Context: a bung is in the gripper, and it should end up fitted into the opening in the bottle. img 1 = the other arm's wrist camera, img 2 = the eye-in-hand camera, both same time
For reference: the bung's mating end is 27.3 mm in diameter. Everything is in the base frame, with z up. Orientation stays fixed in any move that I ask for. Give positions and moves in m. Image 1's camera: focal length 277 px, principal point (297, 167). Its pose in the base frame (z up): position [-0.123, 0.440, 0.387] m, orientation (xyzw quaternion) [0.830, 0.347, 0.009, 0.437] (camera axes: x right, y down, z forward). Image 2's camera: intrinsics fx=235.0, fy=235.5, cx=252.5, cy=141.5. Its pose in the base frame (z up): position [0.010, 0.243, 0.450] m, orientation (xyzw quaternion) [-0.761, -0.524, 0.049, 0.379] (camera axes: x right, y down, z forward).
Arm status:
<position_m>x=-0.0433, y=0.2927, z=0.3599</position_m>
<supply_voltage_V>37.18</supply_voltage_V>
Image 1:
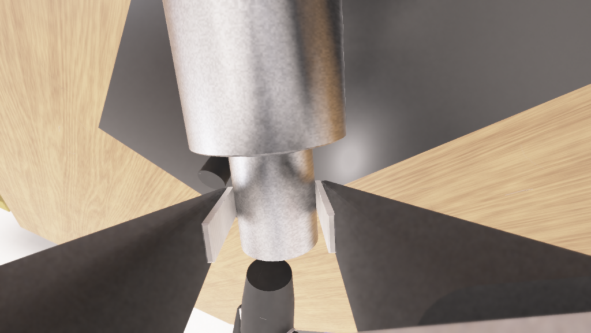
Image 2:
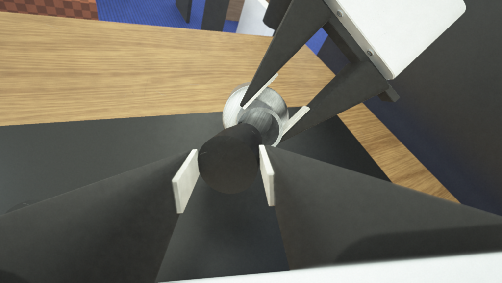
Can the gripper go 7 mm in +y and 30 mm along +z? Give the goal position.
x=-0.0433, y=0.2997, z=0.3899
